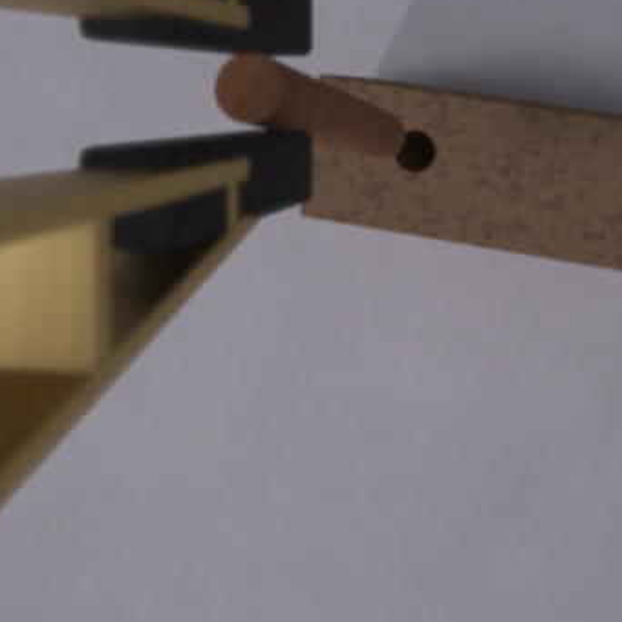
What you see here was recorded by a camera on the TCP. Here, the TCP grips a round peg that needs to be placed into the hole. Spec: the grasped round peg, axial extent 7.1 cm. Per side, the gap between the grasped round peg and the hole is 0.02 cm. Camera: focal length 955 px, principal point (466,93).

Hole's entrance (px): (414,151)
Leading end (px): (382,134)
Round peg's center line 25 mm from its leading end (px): (348,122)
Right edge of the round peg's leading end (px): (405,135)
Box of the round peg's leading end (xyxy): [359, 111, 405, 158]
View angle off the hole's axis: 13°
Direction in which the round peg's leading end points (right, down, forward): [0.16, 0.13, 0.98]
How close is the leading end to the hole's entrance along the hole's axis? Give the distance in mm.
Can't tell exactly from nearly end-on: about 23 to 47 mm. A side view would help.
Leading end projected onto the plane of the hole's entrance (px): (413,130)
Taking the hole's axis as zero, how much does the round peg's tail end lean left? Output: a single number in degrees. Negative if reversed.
0
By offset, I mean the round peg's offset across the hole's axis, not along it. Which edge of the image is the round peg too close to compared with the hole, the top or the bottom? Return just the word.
top
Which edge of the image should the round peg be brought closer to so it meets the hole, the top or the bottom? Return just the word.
bottom
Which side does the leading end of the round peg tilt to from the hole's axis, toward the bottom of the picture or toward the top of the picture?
Down
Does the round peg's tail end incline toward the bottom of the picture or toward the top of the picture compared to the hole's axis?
Up
